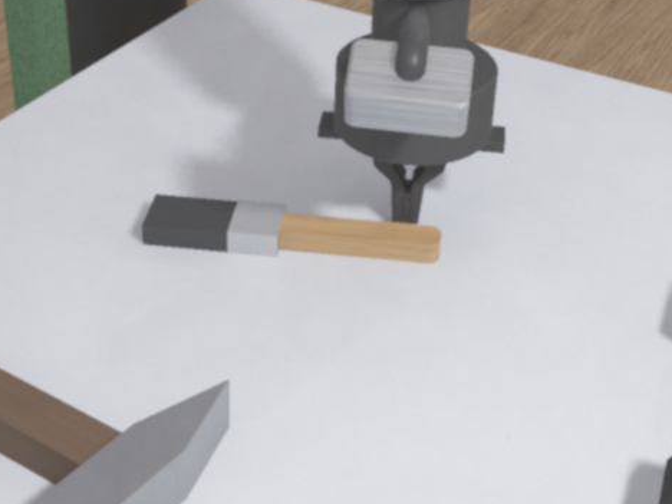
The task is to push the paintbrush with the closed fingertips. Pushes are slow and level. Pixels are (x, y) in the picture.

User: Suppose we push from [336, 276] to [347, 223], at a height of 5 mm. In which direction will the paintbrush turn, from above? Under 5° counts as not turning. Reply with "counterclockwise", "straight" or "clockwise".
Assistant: counterclockwise
